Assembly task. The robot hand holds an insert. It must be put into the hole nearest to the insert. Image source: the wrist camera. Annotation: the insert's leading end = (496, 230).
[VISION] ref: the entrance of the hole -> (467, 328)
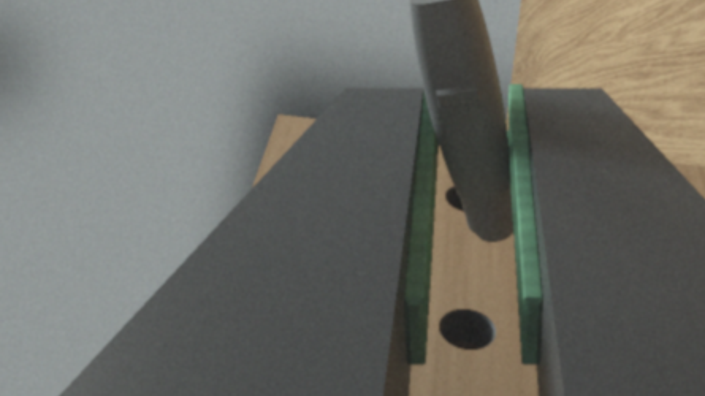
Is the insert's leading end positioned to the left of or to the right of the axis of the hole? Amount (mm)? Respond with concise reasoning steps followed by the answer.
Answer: Tip at (496, 230), hole at (467, 328)
Gap along the axis ≈ 15.8 mm
Pushed straight in, it lands at (475, 340)
Its miss has a component of 9.8 px to the right
Scale that way ≈ 8.77 px/mm
Offset = 9.8 / 8.77 = 1.1 mm
Final answer: 1.1 mm right

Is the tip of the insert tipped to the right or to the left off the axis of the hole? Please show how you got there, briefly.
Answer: Tip at (496, 230)
20 mm back along its center line: (457, 64)
If it were straight, that would be at (528, 63)
The difference has a component of 69.6 px to the left
At about 10.51 px/mm, that's 69.6 / 10.51 = 6.6 mm
Its rear end leans asin(6.6 / 20) = 19° that way, so its tip points to the right
Final answer: Right

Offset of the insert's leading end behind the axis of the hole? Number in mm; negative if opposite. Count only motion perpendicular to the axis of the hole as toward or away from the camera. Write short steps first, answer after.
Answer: Tip at (496, 230), hole at (467, 328)
Gap along the axis ≈ 15.8 mm
Pushed straight in, it lands at (475, 340)
Its miss has a component of 9.6 px toward the viewer
Scale that way ≈ 6.18 px/mm
Offset = 9.6 / 6.18 = 1.6 mm
Final answer: -1.6

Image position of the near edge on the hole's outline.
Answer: (463, 347)

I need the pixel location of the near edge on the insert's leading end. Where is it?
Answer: (494, 242)

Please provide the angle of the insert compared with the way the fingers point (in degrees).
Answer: 91

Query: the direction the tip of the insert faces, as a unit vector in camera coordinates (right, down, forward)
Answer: [0.20, 0.86, 0.47]

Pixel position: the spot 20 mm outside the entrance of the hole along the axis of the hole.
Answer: (493, 187)
